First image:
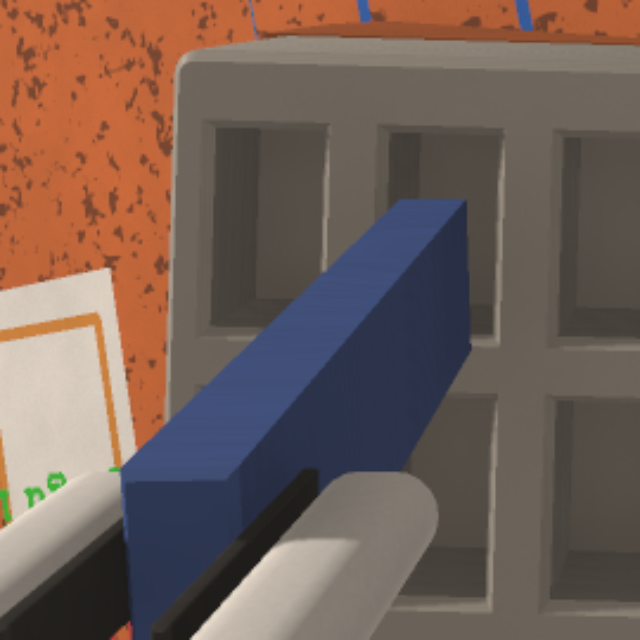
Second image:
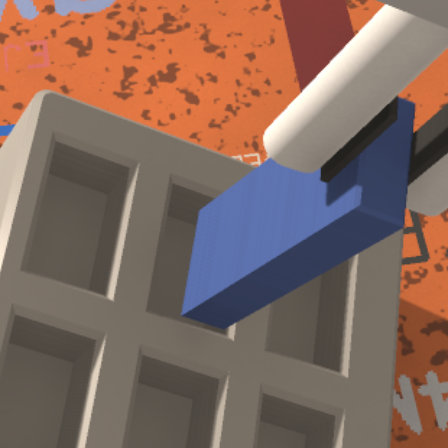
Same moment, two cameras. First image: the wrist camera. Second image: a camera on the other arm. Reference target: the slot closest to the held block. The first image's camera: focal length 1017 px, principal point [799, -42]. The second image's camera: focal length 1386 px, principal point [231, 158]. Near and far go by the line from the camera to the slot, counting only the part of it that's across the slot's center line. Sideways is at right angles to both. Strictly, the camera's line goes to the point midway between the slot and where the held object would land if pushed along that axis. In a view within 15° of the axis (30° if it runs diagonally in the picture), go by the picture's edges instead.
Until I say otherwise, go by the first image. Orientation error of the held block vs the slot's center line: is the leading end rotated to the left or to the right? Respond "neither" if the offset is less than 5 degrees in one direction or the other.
neither
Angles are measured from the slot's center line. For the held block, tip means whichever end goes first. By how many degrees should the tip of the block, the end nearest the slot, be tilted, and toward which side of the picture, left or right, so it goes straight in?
2° to the right
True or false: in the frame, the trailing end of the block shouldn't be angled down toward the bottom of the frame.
True
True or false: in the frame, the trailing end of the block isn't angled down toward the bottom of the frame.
False
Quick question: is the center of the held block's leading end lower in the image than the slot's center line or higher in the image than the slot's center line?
Lower
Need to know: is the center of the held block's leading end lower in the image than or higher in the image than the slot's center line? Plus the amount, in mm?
Lower, 5.3 mm
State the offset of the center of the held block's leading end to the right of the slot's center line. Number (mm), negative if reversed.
1.2
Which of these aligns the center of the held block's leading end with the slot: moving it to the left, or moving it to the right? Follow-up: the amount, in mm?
Left, 1.2 mm
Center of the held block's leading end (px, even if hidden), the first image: [437, 273]
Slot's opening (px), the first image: [438, 235]
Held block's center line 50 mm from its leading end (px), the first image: [303, 448]
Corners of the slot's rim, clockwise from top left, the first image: [385, 133], [496, 136], [490, 337], [380, 334]
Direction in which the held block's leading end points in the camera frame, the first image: [-0.04, -0.10, 0.99]
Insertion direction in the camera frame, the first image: [0.00, 0.00, 1.00]
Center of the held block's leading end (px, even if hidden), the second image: [209, 270]
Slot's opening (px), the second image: [201, 254]
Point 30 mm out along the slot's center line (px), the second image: [258, 199]
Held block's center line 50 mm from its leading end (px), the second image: [319, 198]
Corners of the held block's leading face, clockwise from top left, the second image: [200, 216], [235, 228], [219, 326], [183, 314]
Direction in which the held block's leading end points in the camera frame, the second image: [-0.45, 0.35, 0.82]
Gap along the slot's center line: 3.6 mm
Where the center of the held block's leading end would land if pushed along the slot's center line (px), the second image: [203, 276]
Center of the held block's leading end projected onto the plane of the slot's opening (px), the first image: [444, 267]
